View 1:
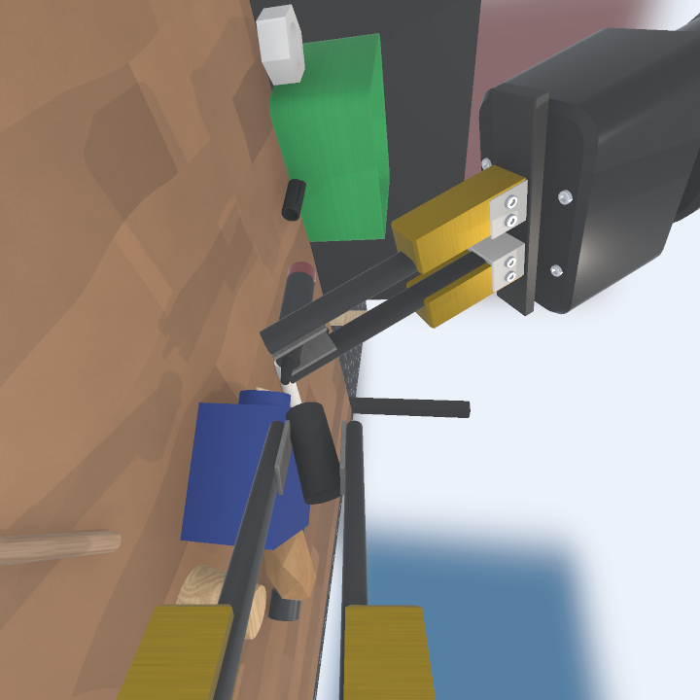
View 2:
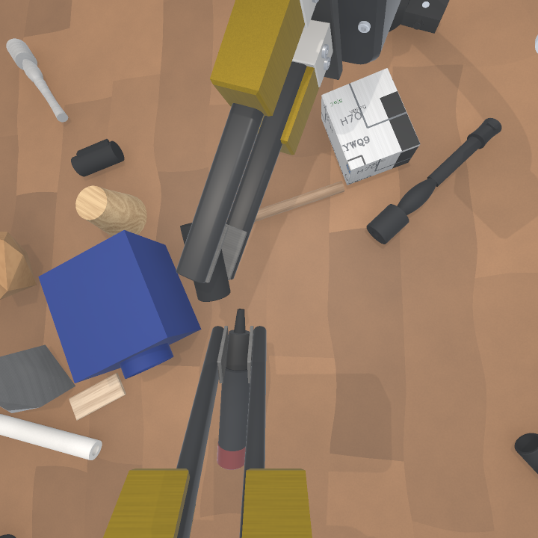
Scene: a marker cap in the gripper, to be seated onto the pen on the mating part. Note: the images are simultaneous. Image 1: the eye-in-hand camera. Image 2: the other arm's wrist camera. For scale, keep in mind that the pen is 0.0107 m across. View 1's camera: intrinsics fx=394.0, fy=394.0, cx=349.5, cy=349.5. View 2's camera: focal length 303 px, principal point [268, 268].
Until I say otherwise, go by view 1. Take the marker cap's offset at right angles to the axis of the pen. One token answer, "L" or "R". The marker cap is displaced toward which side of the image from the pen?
R
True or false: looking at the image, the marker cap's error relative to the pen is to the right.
True
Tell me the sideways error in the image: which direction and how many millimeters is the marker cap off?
Right, 8.5 mm
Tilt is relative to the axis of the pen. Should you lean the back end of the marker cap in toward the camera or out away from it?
toward
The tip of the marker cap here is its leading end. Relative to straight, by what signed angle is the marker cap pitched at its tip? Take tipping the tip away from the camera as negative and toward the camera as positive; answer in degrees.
+5.5°
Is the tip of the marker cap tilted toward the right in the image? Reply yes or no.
no
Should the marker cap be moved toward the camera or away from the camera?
toward the camera
